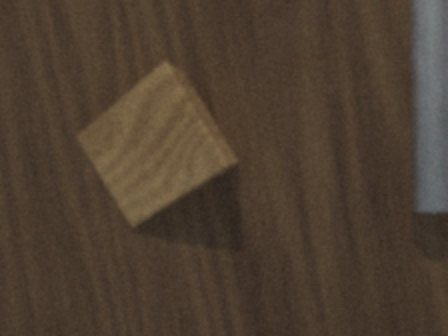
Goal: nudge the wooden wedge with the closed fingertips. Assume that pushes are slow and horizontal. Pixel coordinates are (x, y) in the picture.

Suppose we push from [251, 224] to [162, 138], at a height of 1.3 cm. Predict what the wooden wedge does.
It slides along with almost no turn.
